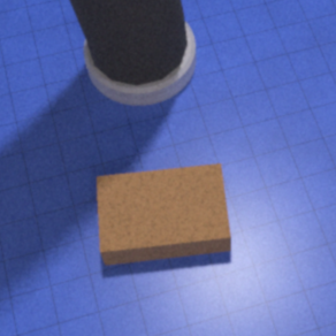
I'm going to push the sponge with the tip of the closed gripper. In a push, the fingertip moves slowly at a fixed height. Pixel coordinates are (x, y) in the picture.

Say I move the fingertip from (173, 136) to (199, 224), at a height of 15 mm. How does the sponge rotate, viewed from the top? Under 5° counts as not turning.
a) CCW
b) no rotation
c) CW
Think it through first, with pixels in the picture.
In the picture, it goes mostly down.
The center of mass is at (163, 213).
The push's line passes right of the center of mass.
Pushing down, right of the center of mass, turns it clockwise.
Answer: c
